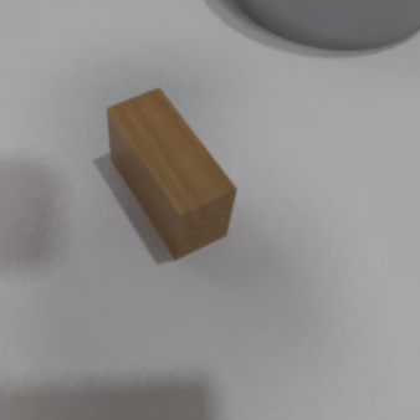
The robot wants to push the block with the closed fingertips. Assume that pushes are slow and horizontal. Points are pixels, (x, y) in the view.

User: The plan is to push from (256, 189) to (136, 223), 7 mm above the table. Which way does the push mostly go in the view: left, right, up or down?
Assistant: left

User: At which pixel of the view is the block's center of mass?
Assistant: (167, 172)

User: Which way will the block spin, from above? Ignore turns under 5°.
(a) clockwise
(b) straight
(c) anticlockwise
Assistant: a
